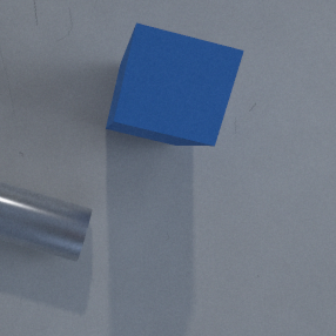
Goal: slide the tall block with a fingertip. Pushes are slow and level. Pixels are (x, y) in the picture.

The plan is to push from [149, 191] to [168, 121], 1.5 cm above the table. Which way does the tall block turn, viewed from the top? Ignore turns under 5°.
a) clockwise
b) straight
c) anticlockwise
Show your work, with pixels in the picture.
In the picture, it goes mostly up.
The center of mass is at [159, 98]. Projected to the push's height, it's at [153, 102].
The push's line passes right of the center of mass.
Pushing up, right of the center of mass, turns it counterclockwise.
Answer: c
